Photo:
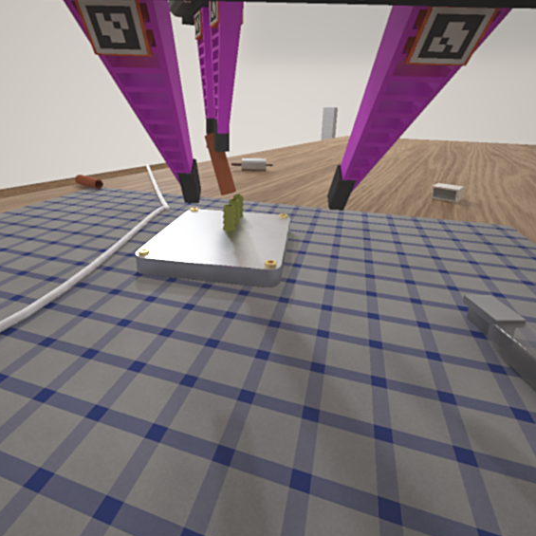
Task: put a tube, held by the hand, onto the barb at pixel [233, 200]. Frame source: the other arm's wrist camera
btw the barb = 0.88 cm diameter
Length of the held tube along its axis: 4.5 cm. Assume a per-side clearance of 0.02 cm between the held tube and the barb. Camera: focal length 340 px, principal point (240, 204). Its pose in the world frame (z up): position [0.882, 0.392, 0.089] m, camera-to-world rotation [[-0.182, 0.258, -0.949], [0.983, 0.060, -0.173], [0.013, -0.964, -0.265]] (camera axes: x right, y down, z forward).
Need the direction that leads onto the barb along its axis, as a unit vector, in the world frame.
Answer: [0.00, 0.00, -1.00]
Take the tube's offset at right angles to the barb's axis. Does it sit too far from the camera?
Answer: Yes.
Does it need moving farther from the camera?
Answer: No.
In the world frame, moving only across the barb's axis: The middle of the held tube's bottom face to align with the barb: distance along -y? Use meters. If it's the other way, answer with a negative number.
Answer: -0.0060
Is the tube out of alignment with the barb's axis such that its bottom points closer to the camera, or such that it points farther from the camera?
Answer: Closer
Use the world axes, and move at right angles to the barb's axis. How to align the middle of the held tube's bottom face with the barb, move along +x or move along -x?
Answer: +x
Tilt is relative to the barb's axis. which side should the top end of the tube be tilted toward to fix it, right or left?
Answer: right
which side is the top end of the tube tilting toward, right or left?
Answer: left
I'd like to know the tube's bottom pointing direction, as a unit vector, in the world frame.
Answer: [0.09, 0.30, -0.95]
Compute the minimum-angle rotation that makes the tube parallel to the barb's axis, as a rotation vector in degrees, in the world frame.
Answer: [-18, 5, 0]
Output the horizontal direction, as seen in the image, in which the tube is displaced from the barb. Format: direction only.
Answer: left
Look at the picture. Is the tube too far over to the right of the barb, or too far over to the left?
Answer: left
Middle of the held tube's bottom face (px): (228, 193)
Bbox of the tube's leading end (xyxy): [221, 191, 236, 195]
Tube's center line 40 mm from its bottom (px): (214, 141)
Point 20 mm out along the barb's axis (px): (234, 172)
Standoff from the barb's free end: 0.0022 m
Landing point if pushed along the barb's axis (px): (228, 196)
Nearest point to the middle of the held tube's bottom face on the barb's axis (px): (233, 197)
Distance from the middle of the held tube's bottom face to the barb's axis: 0.0118 m
